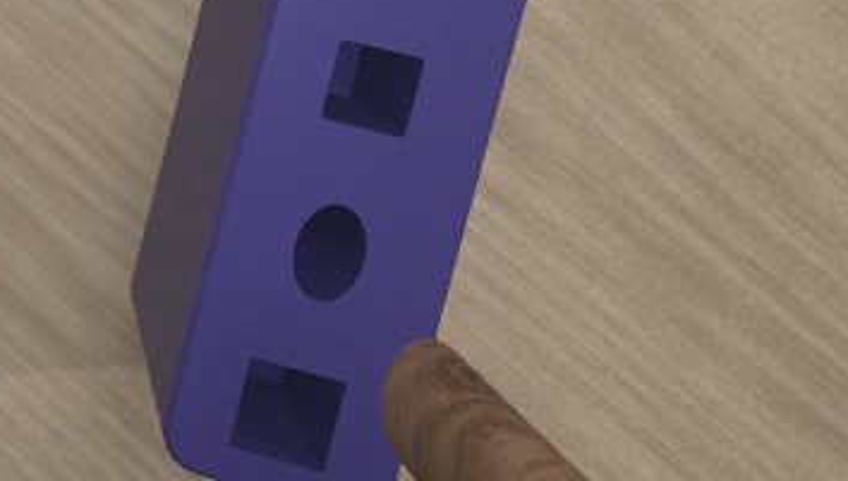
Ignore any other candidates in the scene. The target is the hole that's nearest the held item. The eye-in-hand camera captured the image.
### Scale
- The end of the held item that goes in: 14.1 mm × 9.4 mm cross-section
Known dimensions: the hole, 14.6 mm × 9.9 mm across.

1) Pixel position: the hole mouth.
(329, 253)

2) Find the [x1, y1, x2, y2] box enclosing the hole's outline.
[292, 204, 366, 302]

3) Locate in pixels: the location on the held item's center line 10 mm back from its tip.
(471, 455)

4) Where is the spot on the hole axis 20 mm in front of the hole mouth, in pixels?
(368, 303)

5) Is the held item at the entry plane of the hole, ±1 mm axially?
no

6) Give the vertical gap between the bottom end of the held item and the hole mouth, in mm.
52

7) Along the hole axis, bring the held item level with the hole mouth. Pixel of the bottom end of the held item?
(309, 244)

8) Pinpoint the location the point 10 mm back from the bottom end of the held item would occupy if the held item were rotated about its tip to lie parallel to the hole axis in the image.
(463, 455)

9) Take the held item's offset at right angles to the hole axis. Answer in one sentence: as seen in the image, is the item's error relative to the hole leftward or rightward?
Its error is leftward.

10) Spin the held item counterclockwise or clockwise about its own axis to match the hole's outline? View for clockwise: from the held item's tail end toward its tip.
clockwise

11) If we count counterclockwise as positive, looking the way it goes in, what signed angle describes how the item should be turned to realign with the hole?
-14°

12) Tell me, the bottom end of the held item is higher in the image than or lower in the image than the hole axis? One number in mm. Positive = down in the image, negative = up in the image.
-1

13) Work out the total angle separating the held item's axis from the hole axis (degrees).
4
